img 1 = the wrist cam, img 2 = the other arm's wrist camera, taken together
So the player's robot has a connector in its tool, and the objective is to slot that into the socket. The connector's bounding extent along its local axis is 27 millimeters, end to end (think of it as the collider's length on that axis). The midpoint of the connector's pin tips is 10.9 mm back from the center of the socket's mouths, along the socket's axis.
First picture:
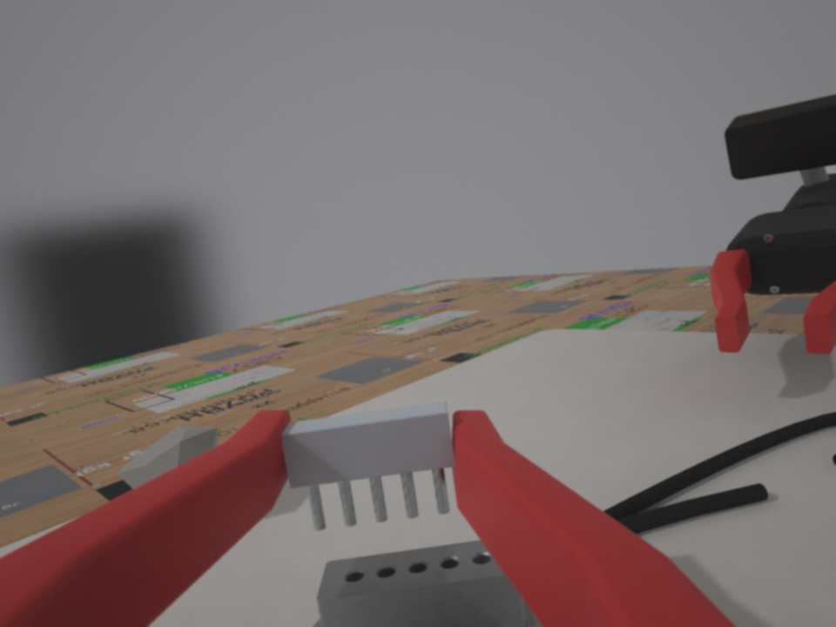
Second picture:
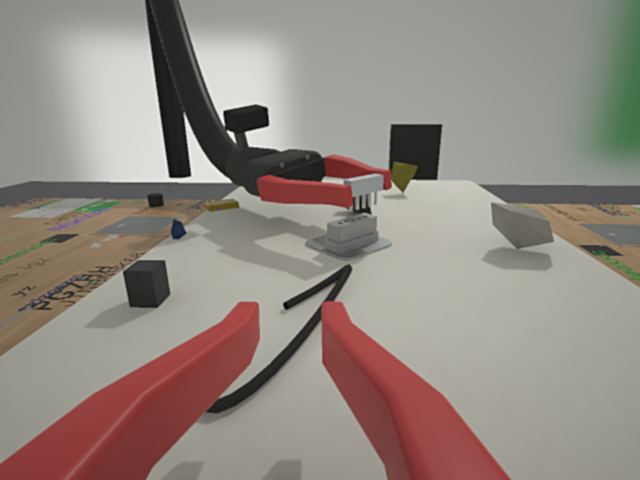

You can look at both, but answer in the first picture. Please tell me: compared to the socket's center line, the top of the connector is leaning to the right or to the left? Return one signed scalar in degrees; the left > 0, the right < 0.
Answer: 0

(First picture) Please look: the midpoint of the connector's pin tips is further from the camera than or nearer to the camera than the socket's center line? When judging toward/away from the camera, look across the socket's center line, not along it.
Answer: Further

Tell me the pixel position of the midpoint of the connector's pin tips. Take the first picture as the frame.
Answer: (381, 519)

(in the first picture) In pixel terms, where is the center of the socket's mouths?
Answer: (417, 566)

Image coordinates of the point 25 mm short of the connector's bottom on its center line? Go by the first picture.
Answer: (367, 426)

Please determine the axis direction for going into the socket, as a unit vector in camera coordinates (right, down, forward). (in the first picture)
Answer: [0.15, 0.98, 0.14]

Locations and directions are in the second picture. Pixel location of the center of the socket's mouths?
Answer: (352, 219)

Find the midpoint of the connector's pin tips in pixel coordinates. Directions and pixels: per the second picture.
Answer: (363, 207)

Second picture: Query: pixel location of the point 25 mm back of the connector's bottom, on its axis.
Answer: (364, 179)

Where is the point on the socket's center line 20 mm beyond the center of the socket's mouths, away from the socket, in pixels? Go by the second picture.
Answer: (353, 197)

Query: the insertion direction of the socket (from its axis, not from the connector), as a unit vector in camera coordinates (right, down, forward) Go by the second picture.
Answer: [0.01, 0.94, 0.33]

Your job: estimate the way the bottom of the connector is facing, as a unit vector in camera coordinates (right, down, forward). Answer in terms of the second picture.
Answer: [0.02, 0.94, 0.34]

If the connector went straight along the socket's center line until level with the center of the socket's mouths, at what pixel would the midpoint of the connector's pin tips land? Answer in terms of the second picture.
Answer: (363, 219)

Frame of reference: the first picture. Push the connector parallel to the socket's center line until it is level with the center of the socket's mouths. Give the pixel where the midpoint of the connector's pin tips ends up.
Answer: (388, 558)
